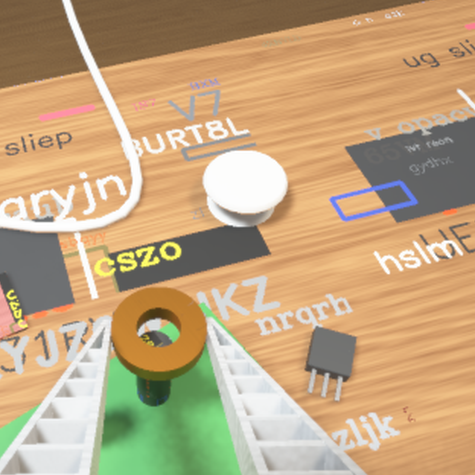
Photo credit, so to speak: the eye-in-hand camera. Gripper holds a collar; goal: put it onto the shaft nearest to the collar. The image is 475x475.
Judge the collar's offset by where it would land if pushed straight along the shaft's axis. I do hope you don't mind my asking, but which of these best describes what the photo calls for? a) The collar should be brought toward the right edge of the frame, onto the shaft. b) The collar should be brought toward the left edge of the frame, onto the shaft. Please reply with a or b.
b
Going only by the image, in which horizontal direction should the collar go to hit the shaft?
Leftward
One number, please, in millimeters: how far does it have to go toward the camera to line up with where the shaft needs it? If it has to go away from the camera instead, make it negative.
+2.0 mm
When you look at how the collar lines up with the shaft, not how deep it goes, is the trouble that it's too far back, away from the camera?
Yes
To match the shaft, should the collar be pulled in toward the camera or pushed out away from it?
Pulled in
